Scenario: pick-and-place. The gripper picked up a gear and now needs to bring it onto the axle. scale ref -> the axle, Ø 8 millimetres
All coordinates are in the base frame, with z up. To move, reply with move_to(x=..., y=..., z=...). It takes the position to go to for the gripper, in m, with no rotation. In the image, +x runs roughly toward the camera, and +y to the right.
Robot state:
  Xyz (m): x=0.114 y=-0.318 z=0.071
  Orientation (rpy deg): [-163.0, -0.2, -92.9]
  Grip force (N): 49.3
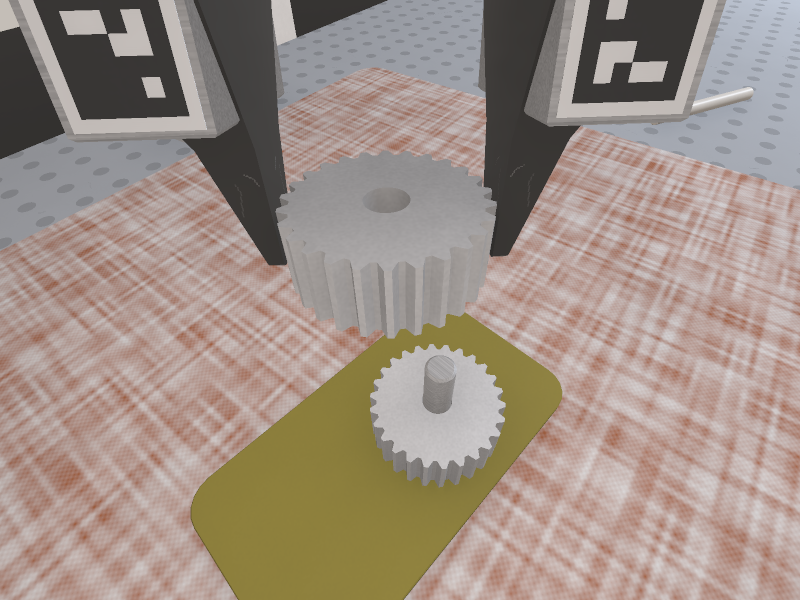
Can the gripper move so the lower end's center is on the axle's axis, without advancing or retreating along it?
move_to(x=0.120, y=-0.307, z=0.071)

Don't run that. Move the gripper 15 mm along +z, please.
move_to(x=0.114, y=-0.318, z=0.086)
